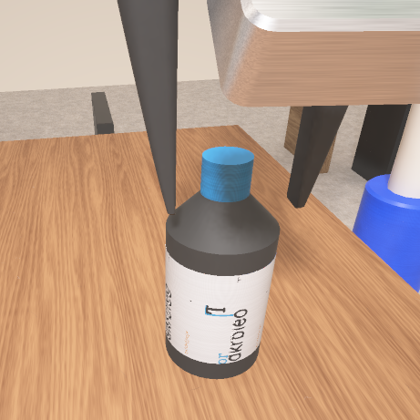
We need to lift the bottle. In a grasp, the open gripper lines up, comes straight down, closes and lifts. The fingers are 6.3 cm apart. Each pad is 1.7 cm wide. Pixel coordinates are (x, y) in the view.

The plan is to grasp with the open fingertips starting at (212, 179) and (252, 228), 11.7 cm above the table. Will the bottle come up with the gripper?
Yes.
